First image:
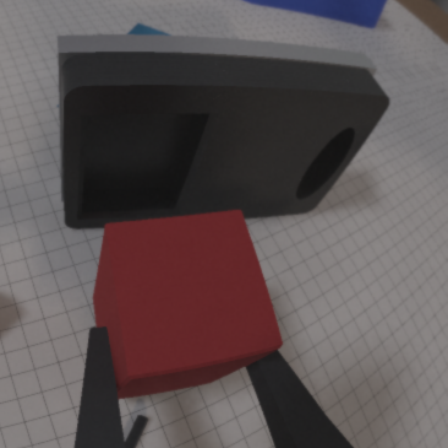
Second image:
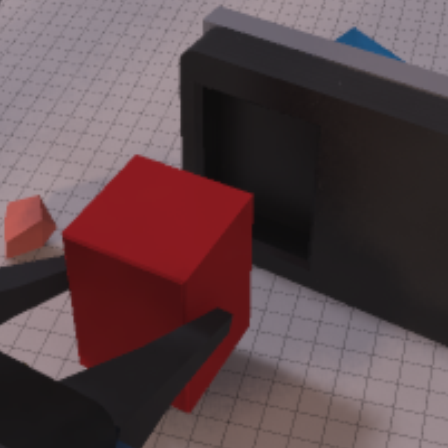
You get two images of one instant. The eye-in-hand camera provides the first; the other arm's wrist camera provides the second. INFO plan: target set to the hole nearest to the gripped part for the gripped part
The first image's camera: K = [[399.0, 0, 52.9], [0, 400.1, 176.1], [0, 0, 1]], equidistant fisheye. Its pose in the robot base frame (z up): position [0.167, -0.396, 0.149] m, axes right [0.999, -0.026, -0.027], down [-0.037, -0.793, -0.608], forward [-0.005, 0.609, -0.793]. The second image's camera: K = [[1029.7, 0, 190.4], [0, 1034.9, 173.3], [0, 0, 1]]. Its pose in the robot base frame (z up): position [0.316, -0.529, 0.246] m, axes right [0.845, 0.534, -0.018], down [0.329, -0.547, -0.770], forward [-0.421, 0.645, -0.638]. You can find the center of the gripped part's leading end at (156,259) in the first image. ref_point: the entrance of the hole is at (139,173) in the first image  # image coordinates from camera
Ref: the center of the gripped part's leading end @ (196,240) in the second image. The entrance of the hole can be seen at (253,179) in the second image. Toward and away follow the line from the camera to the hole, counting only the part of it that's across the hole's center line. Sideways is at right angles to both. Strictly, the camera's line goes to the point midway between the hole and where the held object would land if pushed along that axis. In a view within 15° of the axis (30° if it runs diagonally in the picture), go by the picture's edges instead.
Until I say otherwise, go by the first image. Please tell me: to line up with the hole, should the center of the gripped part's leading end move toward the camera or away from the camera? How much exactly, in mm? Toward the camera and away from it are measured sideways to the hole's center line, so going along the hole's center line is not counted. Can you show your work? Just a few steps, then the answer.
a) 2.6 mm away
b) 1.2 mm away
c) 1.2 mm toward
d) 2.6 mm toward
The first image: leading end at (156,259), hole at (139,173)
The second image: leading end at (196,240), hole at (253,179)
Let g be the gap along the axis, d the offset away from the first image's camera, and s the offset to the right in the first image
s ≈ 0.5 mm
In the first image it looks 26.8 mm out along the axis: 0.8 g + 0.59 d = 26.8
In the second image it looks -0.5 mm across the axis (right is positive): 0.71 d + 0.71 s = -0.5
Solving: g = 34.4 mm, d = -1.2 mm
So: b
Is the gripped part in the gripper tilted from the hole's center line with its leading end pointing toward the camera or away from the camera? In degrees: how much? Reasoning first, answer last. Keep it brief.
If it were straight, the gripped part would be seen about 66° from end-on
It's seen about 67° from end-on
Its rear end leans 67 - 66 = 1° away from the camera, so its leading end points toward the camera
So: toward, 1°
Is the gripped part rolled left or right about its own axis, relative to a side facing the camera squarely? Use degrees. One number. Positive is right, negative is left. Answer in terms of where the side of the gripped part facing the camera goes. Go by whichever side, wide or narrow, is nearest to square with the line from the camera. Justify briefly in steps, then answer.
Across its leading end, its midline runs from (99,265) to (209,252)
Square to the camera, that would run from (100,272) to (212,245)
So it's rolled about 16° right
So: 16
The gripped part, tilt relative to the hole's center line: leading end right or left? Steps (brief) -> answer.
Leading end at (156,259)
30 mm back along its center line: (175,354)
If it were straight, that would be at (170,355)
The difference has a component of 5.0 px right
At about 3.59 px/mm, that's 5.0 / 3.59 = 1.4 mm
Its rear end leans asin(1.4 / 30) = 3° that way, so its leading end points left
So: left
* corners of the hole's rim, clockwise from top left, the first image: (87,120), (211,118), (175,212), (82,216)
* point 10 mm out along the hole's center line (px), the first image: (144,197)
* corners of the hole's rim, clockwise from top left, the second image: (199,89), (314,129), (305,264), (201,221)
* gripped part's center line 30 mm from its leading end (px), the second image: (142,308)
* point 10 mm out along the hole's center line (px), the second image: (237,197)
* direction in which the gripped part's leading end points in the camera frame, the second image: [0.49, -0.57, 0.66]
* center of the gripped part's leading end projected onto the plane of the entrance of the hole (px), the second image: (253,176)
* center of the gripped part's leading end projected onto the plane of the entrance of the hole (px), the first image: (140,171)
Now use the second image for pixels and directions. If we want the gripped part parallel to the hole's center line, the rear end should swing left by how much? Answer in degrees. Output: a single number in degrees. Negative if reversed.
3
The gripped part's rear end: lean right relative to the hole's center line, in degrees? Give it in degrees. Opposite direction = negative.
3
